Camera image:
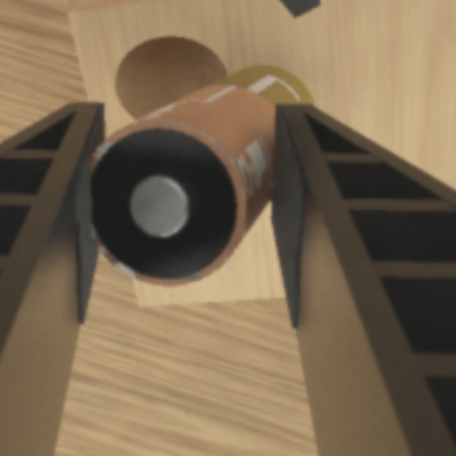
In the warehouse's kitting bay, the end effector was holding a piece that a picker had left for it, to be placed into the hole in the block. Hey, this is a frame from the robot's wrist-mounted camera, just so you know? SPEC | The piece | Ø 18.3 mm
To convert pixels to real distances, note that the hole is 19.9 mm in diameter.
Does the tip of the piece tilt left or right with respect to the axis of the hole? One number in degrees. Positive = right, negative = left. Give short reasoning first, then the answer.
Tip at [263, 118]
50 mm back along its center line: [194, 176]
If it were straight, that would be at [276, 345]
The difference has a component of 85.0 px left
At about 8.07 px/mm, that's 85.0 / 8.07 = 10.5 mm
Its tail end leans asin(10.5 / 50) = 12° that way, so its tip points right
Answer: 12
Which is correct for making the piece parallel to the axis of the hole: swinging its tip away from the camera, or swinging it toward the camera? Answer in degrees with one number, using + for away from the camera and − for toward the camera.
-27
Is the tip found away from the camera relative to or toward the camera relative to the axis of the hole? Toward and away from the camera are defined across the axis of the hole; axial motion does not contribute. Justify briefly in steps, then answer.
Tip at [263, 118], hole at [171, 85]
Gap along the axis ≈ 4.9 mm
Pushed straight in, it lands at [262, 102]
Its miss has a component of 16.1 px away from the camera
Scale that way ≈ 4.76 px/mm
Offset = 16.1 / 4.76 = 3.4 mm
Answer: away
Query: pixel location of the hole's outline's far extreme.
[173, 131]
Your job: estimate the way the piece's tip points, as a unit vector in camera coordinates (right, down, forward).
[0.30, -0.17, 0.94]
